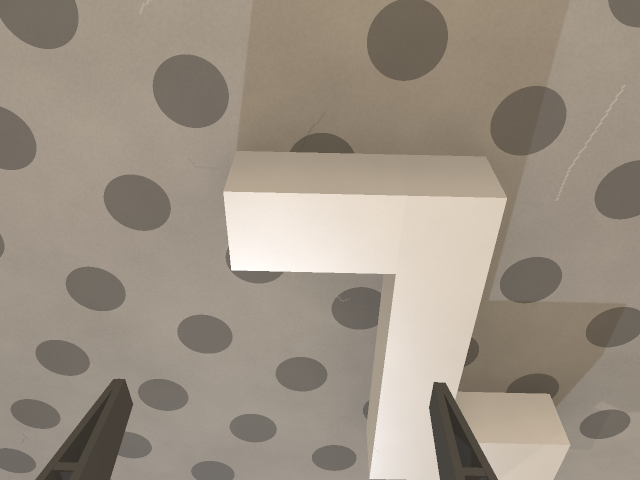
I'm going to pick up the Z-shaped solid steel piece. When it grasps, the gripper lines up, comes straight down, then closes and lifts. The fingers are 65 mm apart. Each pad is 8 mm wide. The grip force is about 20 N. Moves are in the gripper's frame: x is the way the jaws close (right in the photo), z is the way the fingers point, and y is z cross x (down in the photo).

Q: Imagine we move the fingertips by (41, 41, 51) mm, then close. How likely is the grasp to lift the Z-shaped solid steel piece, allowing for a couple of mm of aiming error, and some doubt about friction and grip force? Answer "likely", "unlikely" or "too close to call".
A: likely
